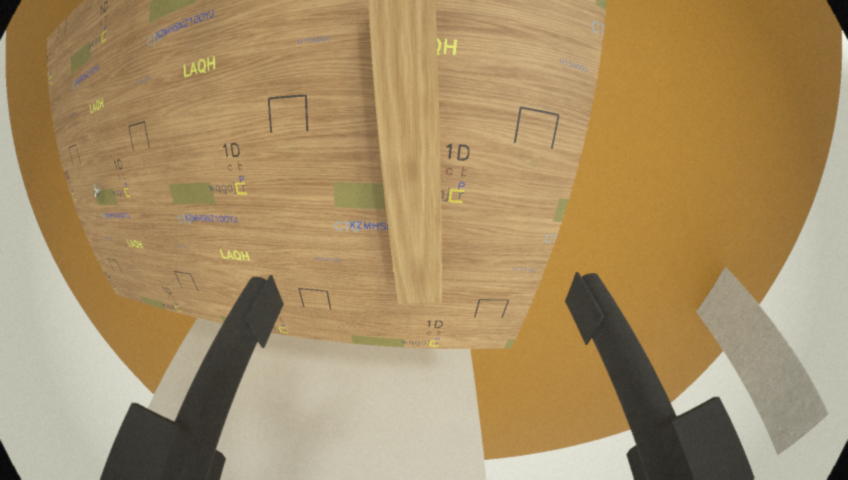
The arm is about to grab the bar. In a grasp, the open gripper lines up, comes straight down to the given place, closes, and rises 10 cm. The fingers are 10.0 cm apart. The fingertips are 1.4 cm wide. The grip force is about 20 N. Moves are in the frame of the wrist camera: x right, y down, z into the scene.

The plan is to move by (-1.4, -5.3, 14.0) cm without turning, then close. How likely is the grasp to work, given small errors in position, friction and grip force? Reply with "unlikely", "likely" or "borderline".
likely
